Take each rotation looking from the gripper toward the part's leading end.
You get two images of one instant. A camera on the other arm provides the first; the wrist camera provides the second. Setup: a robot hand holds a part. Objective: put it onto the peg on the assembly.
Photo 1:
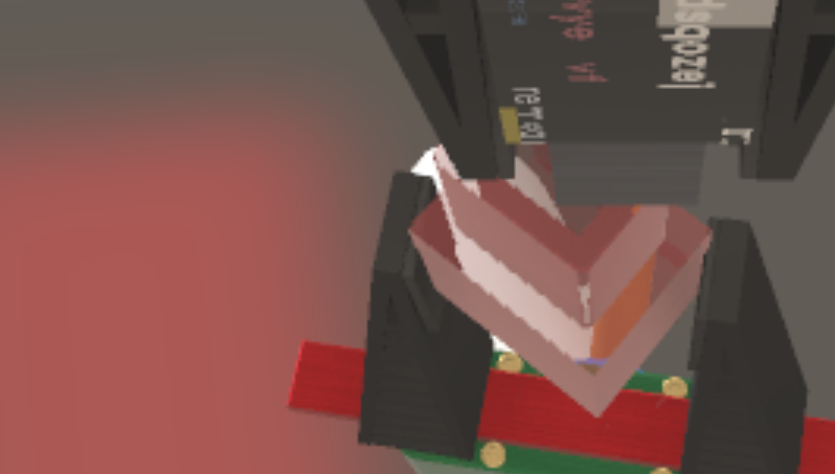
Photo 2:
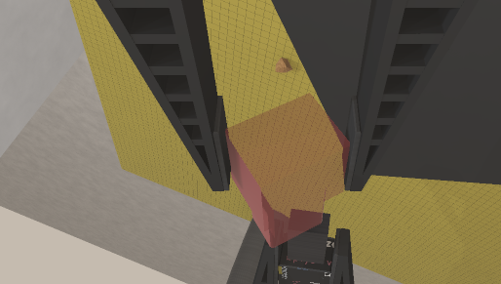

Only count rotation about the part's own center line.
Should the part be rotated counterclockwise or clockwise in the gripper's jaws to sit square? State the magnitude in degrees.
clockwise, 30 deg
